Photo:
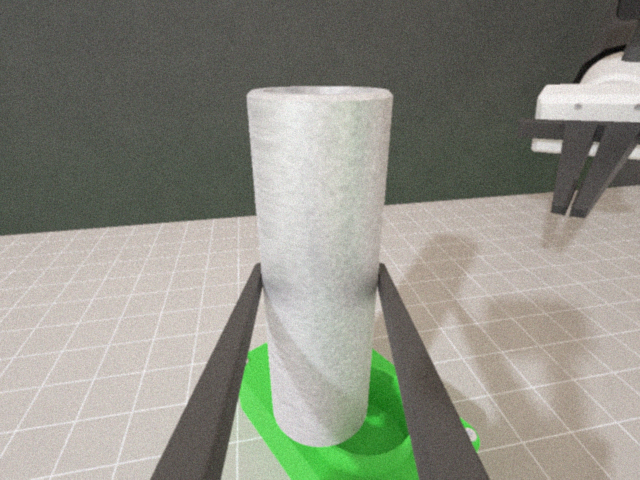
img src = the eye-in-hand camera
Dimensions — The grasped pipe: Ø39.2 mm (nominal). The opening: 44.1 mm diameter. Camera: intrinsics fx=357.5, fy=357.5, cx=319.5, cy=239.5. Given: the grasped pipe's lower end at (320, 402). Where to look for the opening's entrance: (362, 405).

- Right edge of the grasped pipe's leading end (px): (366, 405)
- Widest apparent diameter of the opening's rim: 104 px
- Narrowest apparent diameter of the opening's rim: 88 px
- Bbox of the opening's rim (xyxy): [312, 365, 414, 455]
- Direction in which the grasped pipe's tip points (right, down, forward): [0.00, 0.90, 0.44]
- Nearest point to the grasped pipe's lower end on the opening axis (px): (363, 395)
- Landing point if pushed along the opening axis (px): (320, 412)
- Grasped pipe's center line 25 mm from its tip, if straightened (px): (320, 359)

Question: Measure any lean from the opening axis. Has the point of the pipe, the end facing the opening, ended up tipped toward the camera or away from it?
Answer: Toward the camera

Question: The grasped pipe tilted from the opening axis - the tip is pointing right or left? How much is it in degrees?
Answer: 0.2° right

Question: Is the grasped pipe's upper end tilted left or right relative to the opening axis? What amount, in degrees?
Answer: 0.2° left

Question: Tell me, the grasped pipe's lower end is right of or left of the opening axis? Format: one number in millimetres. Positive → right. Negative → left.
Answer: -18

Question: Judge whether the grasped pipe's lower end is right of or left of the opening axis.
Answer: Left

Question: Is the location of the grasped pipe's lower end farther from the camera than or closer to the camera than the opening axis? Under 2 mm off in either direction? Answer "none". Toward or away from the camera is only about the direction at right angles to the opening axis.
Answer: Closer

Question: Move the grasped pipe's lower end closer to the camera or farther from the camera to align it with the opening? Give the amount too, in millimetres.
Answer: 5 mm farther
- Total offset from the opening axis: 19 mm
